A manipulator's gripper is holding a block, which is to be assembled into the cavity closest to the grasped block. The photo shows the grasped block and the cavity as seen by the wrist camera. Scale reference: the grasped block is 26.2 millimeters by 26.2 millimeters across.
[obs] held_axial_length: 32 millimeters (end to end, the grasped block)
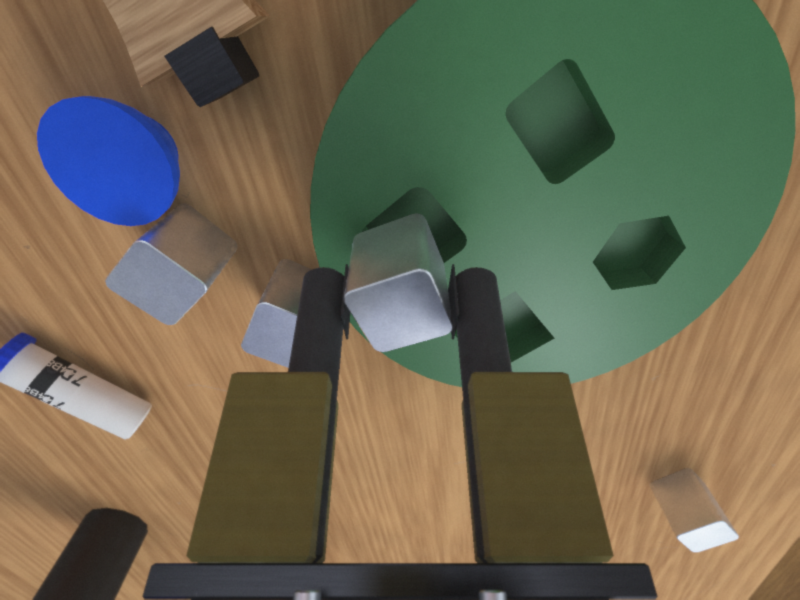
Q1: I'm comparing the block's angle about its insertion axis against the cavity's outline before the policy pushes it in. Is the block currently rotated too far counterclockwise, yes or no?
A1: No.
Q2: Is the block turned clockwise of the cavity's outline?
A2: Yes.
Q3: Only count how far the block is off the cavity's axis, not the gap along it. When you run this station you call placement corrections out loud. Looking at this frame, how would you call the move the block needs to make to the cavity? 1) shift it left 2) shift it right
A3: 2
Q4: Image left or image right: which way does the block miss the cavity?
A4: Image left
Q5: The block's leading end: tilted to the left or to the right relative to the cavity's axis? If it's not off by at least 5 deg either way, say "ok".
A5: ok
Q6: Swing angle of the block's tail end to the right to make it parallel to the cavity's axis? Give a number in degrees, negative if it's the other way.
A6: -1
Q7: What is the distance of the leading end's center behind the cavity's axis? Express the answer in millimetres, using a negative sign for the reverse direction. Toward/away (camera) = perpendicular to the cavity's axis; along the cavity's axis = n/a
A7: +3.9
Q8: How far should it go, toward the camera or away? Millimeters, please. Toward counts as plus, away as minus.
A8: +3.9 mm
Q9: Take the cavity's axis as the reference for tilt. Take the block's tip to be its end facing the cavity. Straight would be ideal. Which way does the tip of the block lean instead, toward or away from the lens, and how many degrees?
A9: Toward the lens, 5°
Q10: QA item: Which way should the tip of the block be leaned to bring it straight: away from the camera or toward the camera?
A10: The tip should be leaned 5° away from the camera.
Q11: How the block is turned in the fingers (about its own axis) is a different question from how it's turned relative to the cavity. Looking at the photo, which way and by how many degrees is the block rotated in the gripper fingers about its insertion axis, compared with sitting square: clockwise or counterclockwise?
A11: counterclockwise, 22°
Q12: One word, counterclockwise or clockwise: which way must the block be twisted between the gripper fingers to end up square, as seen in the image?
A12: clockwise
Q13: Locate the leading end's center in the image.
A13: (399, 254)
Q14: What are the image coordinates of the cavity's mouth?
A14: (414, 238)
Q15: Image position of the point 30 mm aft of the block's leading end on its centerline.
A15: (399, 310)
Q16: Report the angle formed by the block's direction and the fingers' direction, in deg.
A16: 16 deg
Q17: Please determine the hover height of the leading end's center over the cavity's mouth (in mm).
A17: 4.2 mm
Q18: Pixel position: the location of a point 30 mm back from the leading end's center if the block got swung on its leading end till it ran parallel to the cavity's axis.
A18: (398, 302)
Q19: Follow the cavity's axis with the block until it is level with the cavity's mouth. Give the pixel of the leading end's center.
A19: (400, 248)
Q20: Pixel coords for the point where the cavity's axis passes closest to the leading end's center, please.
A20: (414, 243)
